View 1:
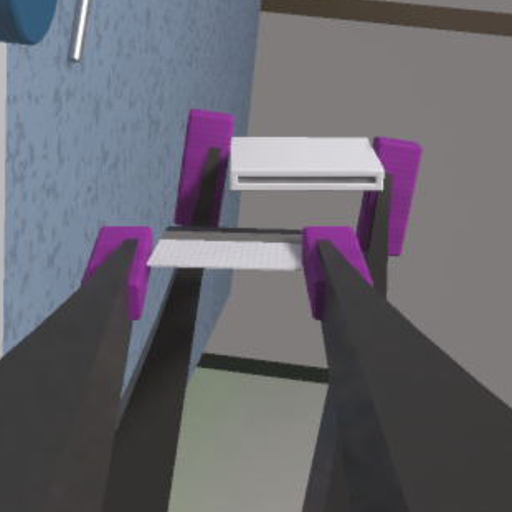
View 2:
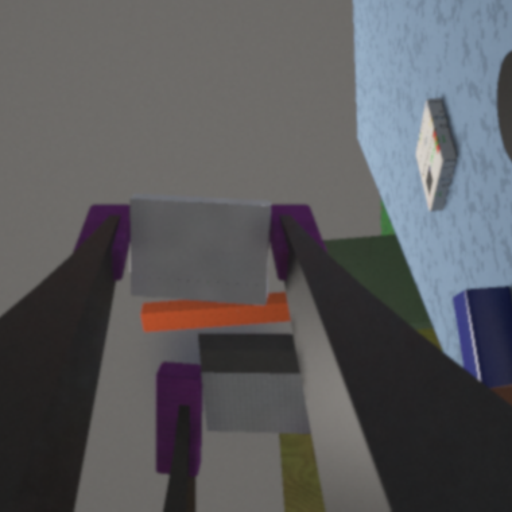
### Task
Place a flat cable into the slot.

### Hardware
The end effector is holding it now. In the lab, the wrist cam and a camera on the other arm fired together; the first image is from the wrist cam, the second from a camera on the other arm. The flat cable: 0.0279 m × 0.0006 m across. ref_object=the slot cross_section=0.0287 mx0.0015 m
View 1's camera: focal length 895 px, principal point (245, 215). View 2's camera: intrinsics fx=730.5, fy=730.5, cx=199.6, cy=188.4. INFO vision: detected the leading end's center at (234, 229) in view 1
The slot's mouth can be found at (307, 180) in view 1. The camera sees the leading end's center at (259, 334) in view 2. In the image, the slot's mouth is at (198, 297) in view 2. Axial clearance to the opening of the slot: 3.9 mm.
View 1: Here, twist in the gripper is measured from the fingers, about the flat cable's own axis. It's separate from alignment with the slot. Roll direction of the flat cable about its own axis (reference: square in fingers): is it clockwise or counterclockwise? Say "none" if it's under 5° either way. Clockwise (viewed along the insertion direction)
none

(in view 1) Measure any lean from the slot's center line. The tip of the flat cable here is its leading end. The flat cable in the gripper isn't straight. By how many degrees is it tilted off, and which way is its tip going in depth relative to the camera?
7°, tip away from the camera

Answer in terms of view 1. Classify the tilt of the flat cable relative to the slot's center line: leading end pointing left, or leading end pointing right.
right

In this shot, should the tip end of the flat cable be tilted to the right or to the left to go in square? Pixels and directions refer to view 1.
It should be tilted to the left.

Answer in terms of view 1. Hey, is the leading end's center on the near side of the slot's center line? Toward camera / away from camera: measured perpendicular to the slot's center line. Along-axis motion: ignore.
no

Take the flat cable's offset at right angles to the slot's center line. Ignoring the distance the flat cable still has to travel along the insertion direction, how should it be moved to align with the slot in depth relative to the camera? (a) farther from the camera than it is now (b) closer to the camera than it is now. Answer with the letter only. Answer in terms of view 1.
b

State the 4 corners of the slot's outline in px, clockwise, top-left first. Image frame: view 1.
(238, 176), (375, 177), (375, 184), (238, 183)

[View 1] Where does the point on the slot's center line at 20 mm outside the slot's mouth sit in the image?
(315, 214)

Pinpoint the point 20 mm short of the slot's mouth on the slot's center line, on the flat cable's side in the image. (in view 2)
(197, 374)

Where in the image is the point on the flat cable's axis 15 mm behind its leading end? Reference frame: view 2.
(263, 391)

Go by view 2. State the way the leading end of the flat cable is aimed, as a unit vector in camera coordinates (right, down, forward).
[-0.08, -0.94, -0.34]

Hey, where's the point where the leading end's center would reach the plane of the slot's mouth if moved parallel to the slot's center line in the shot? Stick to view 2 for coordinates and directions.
(260, 318)

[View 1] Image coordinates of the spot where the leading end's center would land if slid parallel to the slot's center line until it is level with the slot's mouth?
(234, 222)
